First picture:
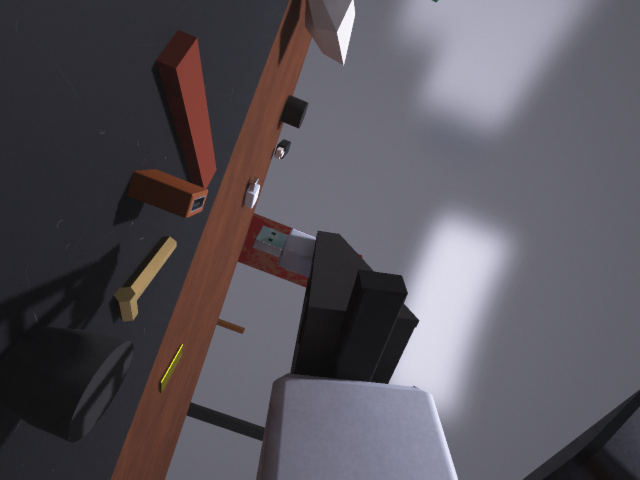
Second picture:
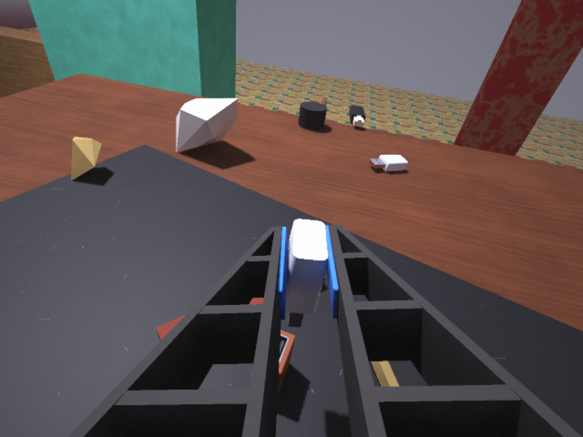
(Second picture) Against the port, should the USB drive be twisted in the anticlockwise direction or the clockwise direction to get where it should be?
clockwise
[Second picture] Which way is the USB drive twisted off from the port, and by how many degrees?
Counterclockwise, 18°
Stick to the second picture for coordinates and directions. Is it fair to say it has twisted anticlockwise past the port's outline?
Yes
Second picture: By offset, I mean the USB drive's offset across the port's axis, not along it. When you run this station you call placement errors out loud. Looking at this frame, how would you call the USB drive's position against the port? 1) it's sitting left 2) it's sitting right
2
